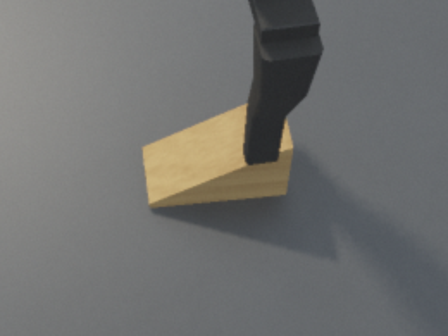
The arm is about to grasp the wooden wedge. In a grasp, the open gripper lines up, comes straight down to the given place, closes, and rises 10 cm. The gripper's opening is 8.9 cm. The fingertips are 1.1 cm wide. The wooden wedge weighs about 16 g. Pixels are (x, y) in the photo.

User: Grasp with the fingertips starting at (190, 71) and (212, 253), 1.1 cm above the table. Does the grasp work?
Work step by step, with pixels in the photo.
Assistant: Way in: clear.
The fingers overlap it by 0.7 cm from their tips.
Width at the pads: 2.7 cm
Once gripped, the pads press on it head-on.
Weight: about 16 g
Center of mass: (232, 155), 1.2 cm horizontally from the middle of where it's gripped
The pads can hold that.
Answer: Yes
